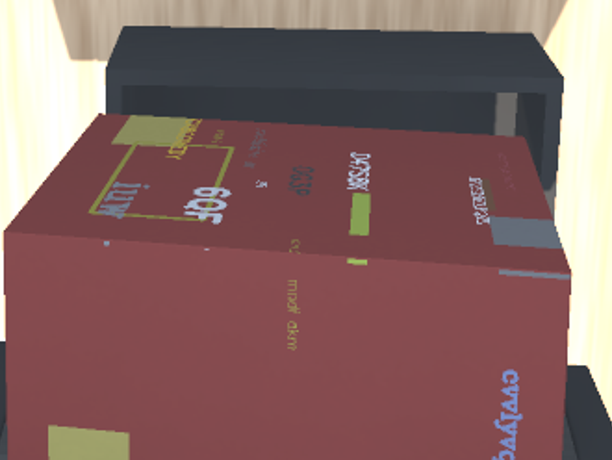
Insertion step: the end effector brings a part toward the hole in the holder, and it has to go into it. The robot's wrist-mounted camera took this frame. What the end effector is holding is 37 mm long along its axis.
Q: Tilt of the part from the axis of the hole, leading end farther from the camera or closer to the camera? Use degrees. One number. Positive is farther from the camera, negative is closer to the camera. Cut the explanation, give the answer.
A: 5
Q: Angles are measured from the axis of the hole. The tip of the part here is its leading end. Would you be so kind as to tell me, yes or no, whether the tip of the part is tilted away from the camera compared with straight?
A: Yes
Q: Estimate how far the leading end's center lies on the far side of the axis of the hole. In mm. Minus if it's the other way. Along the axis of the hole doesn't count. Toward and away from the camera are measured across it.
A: -0.9
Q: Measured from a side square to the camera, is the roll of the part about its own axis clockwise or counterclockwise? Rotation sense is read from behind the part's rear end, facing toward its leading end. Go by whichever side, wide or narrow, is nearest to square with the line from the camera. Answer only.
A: Counterclockwise
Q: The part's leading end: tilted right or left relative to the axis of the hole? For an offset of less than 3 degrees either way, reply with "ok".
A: Right
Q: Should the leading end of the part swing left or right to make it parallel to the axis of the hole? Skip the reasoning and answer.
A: Left
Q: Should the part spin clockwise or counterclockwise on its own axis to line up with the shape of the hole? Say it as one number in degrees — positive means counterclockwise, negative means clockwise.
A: 0
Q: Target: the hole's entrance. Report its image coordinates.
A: (327, 281)
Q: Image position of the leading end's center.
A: (302, 324)
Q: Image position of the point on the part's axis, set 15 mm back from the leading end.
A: (292, 388)
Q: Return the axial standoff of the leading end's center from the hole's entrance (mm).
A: 11.5
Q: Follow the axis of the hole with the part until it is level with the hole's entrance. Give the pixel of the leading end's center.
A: (300, 277)
